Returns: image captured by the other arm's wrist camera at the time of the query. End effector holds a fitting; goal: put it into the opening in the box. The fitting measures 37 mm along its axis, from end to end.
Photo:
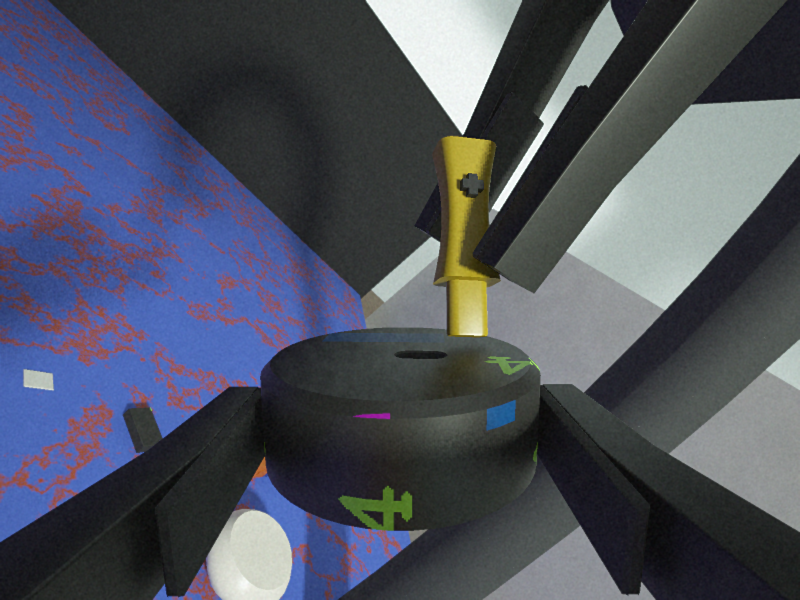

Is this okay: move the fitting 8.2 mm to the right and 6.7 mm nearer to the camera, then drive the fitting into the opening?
No. That move goes the wrong way. Swing the fitting's tail end 19 deg nearer to the camera, pivoting on its leading end. Twist it 14 deg clockwise, as seen from its tail end. Shift the fitting 8.2 mm to the left and 6.7 mm nearer to the camera. Then guide it straight in.
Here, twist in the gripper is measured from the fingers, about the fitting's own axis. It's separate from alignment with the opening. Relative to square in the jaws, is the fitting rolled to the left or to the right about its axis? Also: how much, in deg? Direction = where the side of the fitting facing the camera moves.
15 deg left
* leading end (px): (467,336)
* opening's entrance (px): (420,354)
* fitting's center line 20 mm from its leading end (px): (465,233)
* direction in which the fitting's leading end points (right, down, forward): [-0.01, 0.98, -0.18]
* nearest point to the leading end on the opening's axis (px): (420,344)
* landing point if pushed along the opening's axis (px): (467,345)
